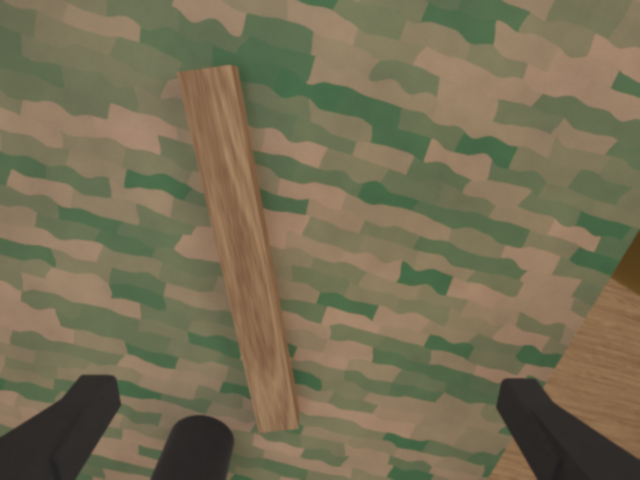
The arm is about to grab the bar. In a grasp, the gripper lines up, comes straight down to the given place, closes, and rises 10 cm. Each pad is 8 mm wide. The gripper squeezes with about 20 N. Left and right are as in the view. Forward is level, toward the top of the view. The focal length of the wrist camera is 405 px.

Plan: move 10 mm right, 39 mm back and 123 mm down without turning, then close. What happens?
A finger hits the bar on the way in.

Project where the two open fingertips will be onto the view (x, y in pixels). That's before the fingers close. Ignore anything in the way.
(244, 299) and (416, 301)
